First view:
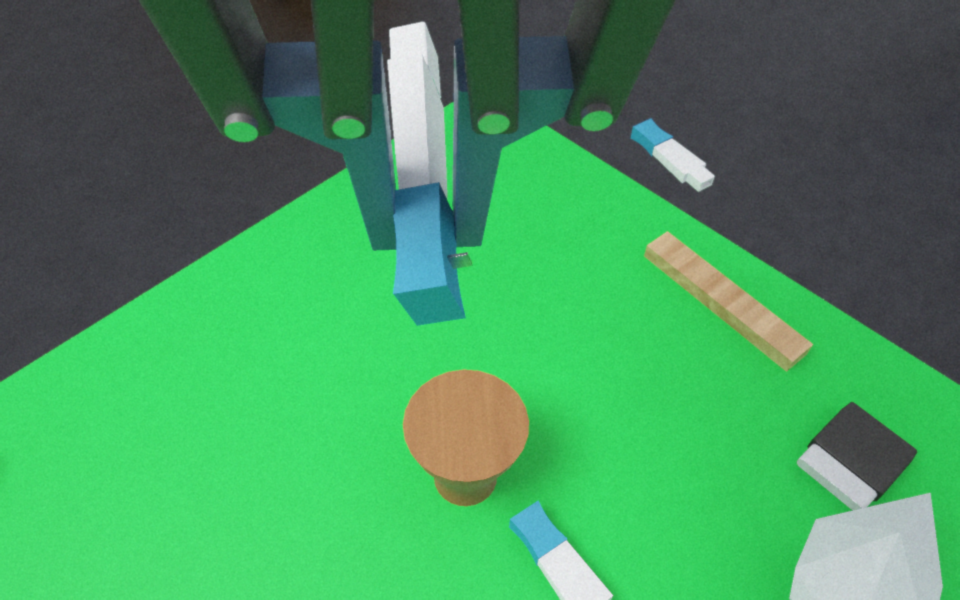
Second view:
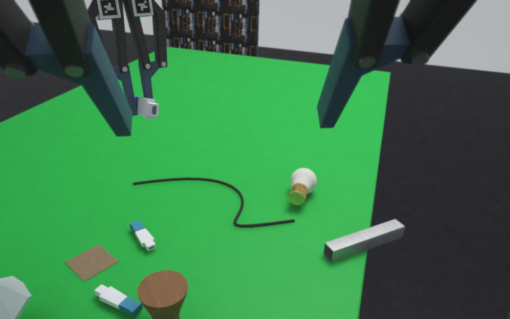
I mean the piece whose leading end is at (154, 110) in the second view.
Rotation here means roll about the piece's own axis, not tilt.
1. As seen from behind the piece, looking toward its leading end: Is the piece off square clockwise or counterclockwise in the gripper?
counterclockwise
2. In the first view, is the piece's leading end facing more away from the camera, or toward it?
away
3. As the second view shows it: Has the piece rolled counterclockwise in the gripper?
no
